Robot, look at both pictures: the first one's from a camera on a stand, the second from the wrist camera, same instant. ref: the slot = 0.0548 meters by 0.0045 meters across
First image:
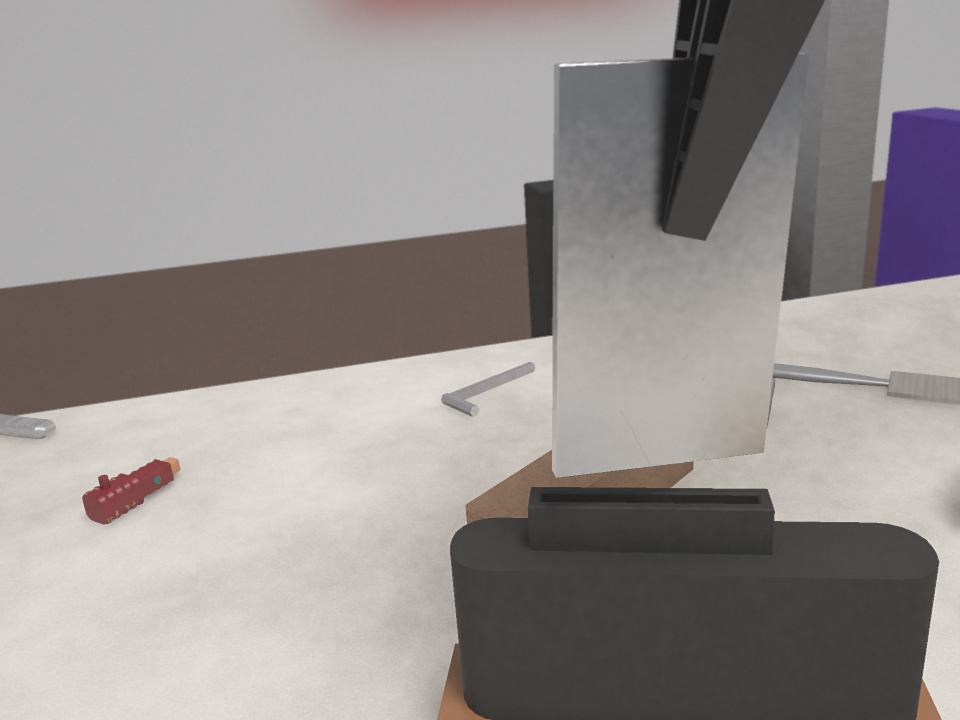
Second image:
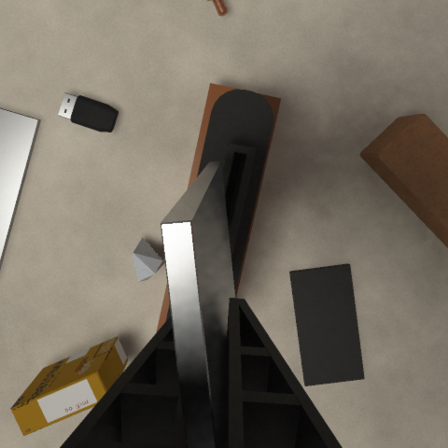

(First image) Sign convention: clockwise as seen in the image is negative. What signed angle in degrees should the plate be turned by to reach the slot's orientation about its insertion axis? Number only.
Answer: -18

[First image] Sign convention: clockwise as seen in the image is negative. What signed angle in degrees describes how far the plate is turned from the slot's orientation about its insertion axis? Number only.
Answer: 18

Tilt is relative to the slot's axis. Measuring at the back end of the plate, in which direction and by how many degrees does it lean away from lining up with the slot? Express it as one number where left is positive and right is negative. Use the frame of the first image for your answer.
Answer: -3°

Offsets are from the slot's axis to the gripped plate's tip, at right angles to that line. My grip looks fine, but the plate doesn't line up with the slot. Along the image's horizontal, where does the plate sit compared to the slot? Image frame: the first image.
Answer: To the right of it.

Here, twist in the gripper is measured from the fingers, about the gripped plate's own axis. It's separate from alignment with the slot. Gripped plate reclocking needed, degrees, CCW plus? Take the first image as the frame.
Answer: -9°

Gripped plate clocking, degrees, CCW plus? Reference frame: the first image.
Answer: +9°

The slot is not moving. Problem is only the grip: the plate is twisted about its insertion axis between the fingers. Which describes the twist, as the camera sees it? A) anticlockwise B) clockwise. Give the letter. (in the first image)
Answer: A
